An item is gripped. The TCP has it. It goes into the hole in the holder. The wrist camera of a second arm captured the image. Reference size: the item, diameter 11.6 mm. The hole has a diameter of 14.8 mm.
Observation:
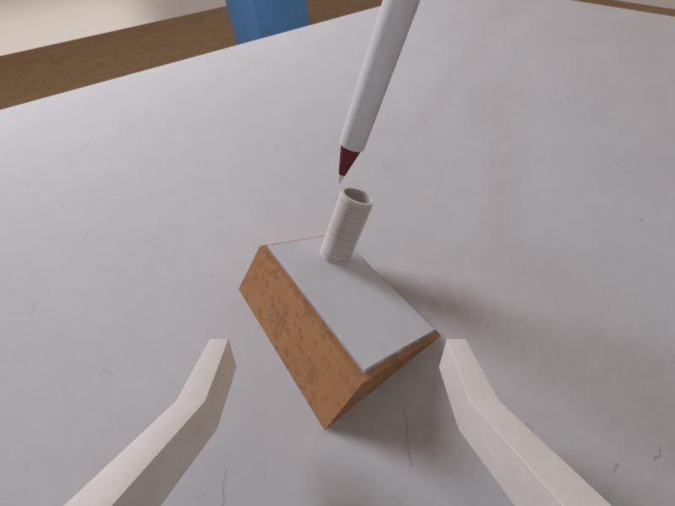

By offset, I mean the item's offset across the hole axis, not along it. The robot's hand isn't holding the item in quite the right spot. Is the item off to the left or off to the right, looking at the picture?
It's off to the left.

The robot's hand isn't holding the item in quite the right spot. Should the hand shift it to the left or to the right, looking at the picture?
It should shift it to the right.

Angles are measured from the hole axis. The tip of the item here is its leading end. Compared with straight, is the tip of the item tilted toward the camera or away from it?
The tip is tilted 10° away from the camera.

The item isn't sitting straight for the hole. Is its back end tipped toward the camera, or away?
Toward

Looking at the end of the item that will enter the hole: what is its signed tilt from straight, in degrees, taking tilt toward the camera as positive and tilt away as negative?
-10°

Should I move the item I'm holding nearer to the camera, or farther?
I should move it farther.

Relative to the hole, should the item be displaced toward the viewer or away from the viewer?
Away from the viewer

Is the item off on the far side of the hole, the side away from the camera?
No
